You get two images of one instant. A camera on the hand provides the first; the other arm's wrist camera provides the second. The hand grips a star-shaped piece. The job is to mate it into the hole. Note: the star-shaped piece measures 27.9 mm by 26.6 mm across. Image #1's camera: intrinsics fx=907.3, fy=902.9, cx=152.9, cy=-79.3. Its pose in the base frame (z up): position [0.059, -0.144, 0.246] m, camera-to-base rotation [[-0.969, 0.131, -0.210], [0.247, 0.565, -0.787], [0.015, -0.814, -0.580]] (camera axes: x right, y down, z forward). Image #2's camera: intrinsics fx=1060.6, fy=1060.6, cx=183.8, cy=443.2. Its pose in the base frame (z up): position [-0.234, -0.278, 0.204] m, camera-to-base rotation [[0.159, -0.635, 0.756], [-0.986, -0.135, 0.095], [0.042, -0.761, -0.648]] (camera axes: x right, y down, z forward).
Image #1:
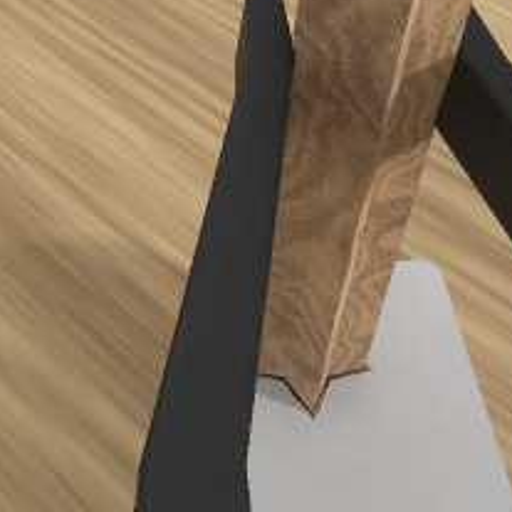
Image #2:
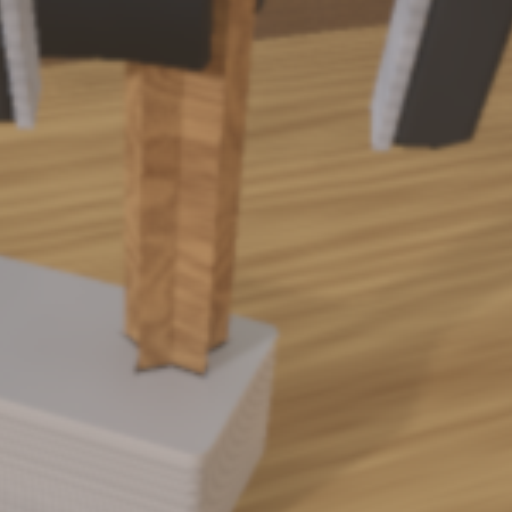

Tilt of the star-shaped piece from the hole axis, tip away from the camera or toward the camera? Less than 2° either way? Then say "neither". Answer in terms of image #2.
neither
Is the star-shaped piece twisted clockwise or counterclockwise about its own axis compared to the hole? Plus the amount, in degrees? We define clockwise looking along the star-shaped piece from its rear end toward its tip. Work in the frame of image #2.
0°
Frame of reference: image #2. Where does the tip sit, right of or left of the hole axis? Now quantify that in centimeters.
0.00 cm
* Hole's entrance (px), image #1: (301, 350)
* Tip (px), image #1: (301, 349)
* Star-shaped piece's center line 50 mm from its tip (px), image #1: (329, 215)
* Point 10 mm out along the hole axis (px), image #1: (306, 326)
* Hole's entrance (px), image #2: (174, 346)
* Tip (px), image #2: (174, 345)
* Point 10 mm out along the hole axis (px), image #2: (176, 314)
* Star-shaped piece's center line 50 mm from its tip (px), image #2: (182, 169)
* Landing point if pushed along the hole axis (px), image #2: (174, 346)
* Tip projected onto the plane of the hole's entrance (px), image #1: (301, 350)
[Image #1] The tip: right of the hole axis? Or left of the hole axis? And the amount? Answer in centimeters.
Left, 0.01 cm
